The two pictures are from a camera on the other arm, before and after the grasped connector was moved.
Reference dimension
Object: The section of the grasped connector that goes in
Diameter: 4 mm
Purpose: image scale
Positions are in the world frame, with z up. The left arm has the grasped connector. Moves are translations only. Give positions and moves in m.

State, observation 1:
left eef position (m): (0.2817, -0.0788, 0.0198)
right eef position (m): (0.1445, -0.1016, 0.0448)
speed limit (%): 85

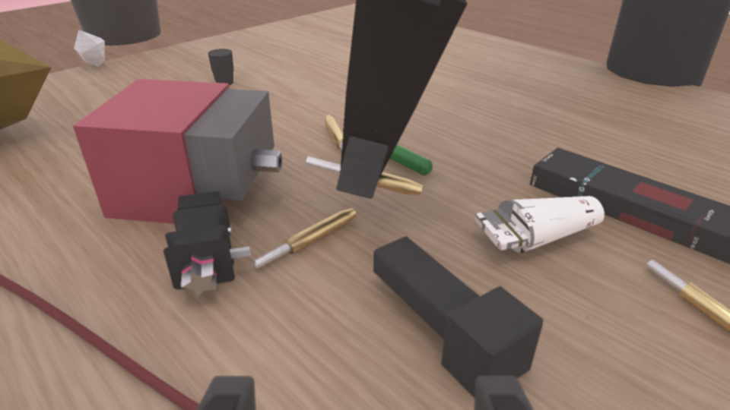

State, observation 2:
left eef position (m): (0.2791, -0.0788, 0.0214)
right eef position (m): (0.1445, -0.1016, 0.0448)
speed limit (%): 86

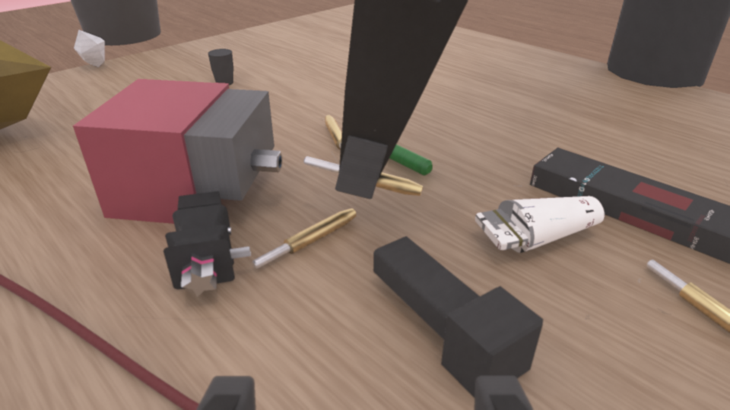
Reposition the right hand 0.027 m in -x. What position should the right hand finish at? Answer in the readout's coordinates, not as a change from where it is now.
(0.1175, -0.1016, 0.0448)
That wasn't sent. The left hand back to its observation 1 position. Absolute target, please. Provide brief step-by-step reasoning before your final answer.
Now at (0.2791, -0.0788, 0.0214)
Move by (0.0026, 0.0000, -0.0016)
x: 0.2791 + 0.0026 = 0.2817
y: -0.0788 + 0.0000 = -0.0788
z: 0.0214 - 0.0016 = 0.0198
Answer: (0.2817, -0.0788, 0.0198)
